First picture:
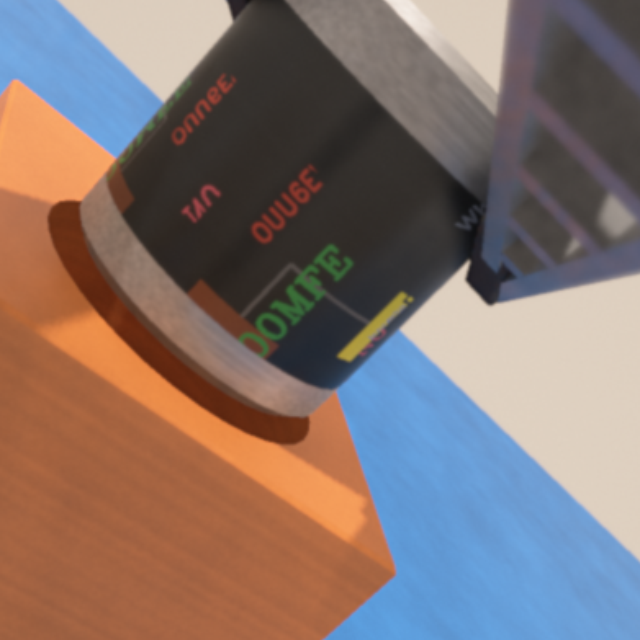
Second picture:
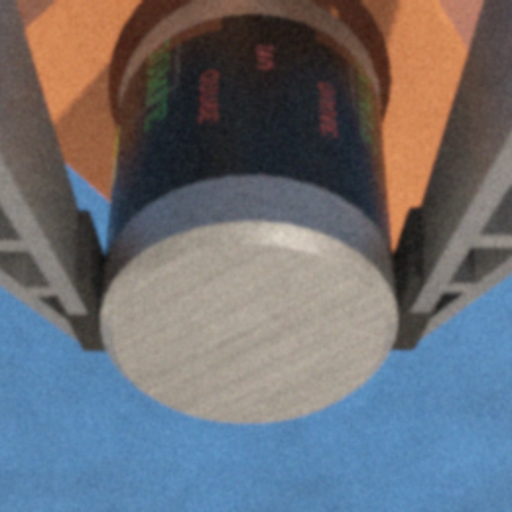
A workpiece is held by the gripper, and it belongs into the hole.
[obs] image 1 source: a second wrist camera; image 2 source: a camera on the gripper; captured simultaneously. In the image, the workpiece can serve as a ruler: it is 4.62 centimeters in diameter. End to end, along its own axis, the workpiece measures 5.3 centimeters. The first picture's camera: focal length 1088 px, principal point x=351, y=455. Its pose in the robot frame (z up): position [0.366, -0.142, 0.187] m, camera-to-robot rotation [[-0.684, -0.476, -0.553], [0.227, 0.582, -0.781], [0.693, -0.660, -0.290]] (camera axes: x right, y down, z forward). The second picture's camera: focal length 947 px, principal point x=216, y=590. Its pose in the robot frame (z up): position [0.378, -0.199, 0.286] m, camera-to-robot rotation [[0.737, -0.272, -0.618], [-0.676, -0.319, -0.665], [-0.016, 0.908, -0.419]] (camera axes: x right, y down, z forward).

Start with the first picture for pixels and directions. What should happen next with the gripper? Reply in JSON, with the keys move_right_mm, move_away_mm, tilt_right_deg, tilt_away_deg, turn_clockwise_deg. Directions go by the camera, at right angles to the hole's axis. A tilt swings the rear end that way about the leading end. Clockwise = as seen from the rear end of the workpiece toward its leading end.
{"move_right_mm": -0.3, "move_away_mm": -0.9, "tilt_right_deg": 0, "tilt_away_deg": 0, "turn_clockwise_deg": 0}
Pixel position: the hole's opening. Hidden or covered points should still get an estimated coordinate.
x=187, y=320
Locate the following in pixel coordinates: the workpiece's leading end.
x=197, y=312
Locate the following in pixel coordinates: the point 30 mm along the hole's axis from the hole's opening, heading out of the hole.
x=324, y=174
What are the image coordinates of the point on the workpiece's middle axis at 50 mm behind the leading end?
x=434, y=59
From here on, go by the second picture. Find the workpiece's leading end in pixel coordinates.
x=248, y=110
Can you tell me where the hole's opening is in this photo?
x=248, y=99
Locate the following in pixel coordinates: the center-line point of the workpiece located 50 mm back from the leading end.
x=248, y=332
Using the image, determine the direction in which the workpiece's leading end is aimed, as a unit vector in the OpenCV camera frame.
[0.02, -0.91, 0.42]
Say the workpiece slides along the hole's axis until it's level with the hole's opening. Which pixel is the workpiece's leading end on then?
x=248, y=103
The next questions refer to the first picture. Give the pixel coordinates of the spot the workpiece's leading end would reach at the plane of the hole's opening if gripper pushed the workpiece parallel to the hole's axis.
x=190, y=320
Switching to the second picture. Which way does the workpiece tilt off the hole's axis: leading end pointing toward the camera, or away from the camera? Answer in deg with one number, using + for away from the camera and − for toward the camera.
0
